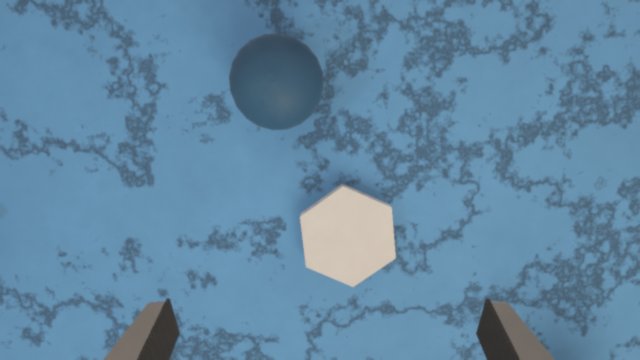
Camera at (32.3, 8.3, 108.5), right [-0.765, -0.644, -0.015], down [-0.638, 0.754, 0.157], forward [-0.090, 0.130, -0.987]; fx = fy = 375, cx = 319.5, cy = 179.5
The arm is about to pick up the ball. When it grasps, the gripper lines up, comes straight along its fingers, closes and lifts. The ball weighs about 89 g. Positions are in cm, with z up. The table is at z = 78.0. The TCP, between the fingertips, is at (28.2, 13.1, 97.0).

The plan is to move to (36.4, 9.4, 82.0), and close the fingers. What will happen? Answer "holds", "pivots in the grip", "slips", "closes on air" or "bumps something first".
holds

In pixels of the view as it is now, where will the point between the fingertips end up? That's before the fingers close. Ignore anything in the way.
(270, 94)

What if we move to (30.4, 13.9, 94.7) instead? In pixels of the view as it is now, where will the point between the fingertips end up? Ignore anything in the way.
(270, 265)

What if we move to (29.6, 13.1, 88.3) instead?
(307, 220)
